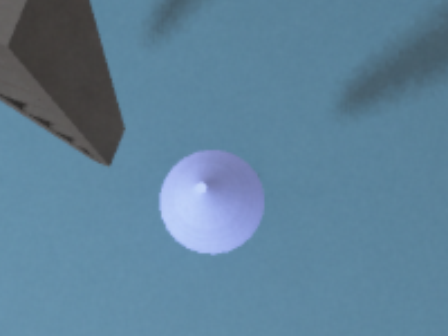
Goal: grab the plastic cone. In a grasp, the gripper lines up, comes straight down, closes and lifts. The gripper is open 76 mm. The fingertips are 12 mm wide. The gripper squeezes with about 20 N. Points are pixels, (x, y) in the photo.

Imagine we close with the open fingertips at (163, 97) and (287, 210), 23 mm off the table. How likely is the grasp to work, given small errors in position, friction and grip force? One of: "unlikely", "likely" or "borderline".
unlikely
